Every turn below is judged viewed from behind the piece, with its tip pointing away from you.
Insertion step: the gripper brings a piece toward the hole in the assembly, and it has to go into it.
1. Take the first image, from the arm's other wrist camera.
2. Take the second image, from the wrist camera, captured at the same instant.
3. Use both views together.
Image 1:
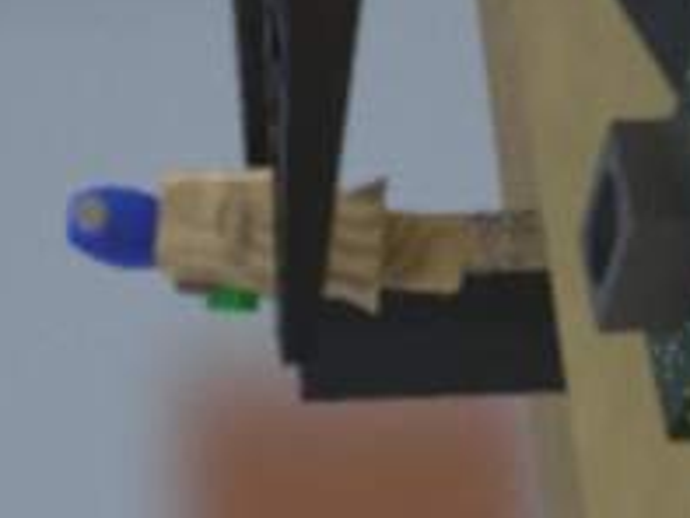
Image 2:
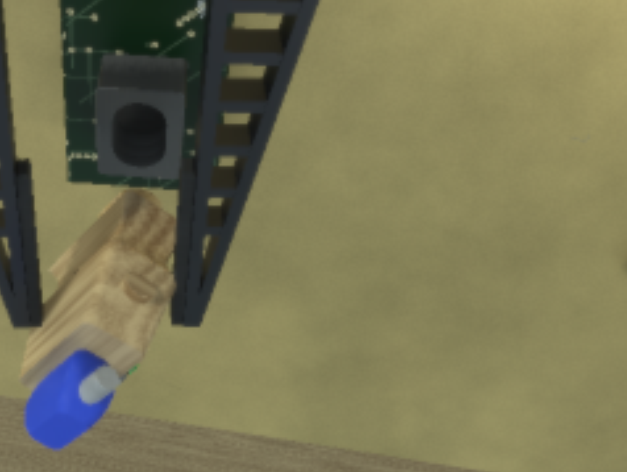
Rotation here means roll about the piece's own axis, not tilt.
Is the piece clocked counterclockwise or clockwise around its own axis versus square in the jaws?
Clockwise
